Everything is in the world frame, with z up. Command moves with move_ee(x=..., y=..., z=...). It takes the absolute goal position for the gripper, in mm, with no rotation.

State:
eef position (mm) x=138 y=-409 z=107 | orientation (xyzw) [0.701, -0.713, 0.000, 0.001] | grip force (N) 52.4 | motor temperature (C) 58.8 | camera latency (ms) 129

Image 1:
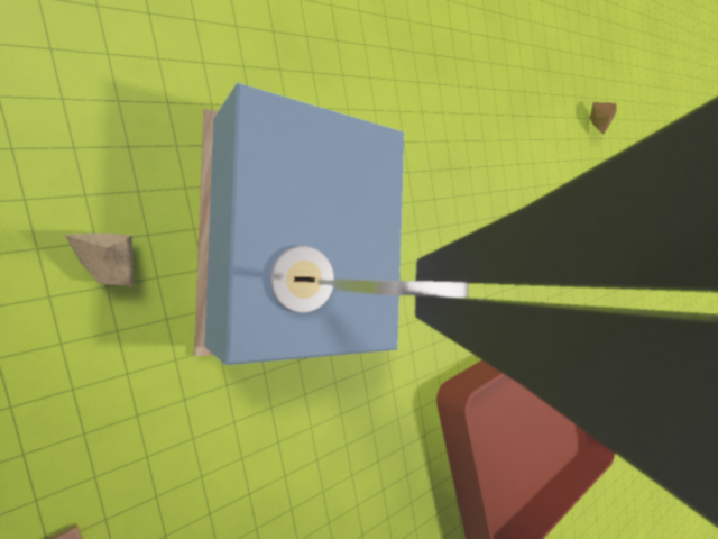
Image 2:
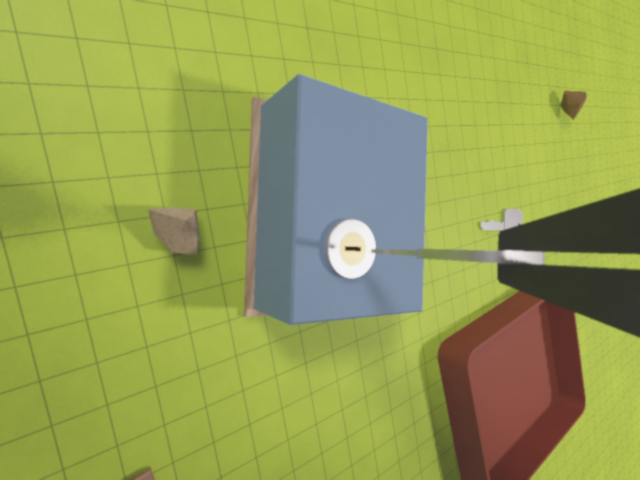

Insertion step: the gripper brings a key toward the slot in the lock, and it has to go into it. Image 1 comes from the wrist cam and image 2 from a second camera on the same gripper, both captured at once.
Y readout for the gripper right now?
-409
